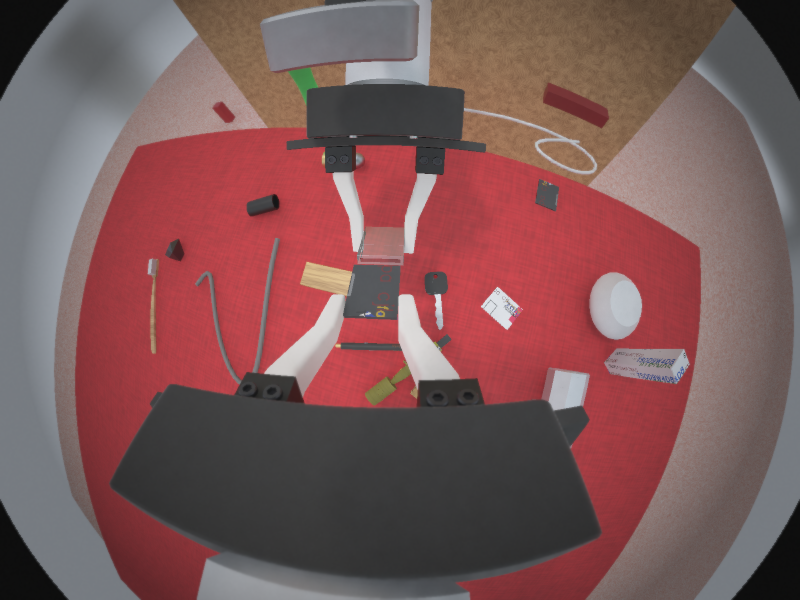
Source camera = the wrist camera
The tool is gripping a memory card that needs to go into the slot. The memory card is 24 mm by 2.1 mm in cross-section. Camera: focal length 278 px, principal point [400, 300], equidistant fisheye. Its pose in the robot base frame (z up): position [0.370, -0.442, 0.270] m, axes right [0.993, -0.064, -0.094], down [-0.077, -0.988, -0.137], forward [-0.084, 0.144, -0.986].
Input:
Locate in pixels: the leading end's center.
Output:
[377, 266]

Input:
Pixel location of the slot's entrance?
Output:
[380, 260]

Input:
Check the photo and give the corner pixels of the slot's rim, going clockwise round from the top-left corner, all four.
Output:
[360, 258], [400, 259], [400, 262], [360, 261]

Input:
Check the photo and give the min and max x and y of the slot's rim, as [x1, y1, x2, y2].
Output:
[360, 258, 400, 262]

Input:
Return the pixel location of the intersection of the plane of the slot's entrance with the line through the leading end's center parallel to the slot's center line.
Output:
[380, 244]

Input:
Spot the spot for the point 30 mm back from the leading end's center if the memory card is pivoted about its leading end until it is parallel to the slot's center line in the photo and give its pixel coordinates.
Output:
[371, 303]

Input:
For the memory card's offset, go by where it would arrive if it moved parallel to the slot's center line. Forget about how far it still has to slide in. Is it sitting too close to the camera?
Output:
Yes

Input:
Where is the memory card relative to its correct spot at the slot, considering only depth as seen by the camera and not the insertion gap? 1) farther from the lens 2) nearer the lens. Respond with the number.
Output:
2

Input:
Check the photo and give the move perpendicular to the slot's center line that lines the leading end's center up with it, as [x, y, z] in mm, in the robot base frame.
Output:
[-1.9, -7.4, -7.9]

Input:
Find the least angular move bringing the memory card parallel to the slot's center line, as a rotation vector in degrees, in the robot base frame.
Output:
[-12, 2, 2]

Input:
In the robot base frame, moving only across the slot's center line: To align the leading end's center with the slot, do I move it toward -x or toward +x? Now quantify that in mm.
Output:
-x, 1.9 mm

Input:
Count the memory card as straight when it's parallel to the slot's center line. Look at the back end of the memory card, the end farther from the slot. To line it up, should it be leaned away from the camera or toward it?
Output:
Toward it

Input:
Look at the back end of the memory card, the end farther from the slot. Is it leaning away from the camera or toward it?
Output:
Away

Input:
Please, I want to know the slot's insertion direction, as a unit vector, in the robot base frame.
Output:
[0.00, 0.73, -0.68]
